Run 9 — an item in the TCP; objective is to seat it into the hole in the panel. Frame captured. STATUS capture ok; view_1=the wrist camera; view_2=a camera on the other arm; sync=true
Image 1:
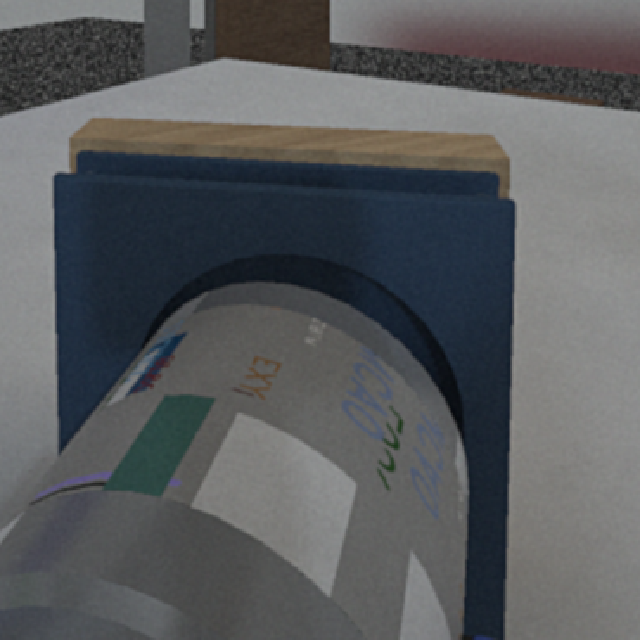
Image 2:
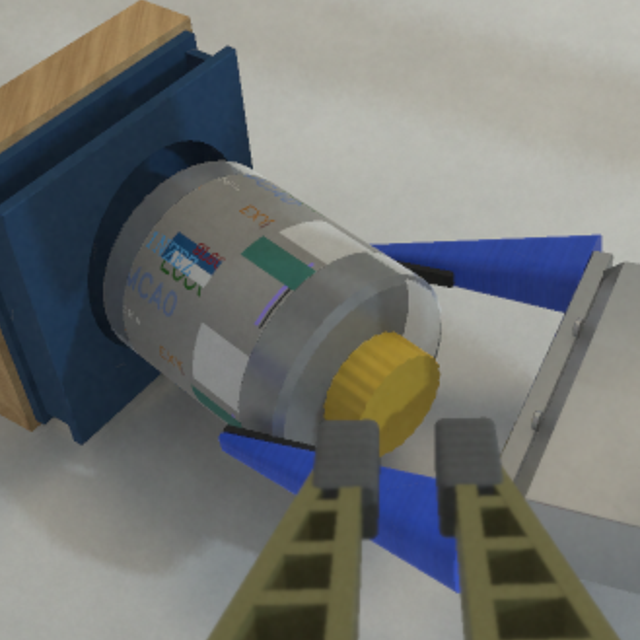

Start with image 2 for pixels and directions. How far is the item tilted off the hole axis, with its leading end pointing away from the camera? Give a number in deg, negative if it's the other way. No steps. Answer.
+6
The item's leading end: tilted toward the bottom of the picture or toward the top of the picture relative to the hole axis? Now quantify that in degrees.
9 deg up
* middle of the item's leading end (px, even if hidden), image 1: [291, 440]
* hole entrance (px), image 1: [292, 412]
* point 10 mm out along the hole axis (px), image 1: [289, 446]
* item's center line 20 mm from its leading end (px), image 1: [261, 518]
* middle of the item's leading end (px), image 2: [190, 257]
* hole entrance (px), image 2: [169, 247]
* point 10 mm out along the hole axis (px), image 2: [196, 259]
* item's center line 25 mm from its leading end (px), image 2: [247, 298]
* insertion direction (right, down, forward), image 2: [-0.85, -0.40, 0.33]
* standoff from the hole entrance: 7.7 mm
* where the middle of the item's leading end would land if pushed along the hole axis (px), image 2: [169, 248]
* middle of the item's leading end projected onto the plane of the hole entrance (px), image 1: [293, 414]
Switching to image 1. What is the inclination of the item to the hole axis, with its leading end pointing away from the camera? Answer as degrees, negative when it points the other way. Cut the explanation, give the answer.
-1
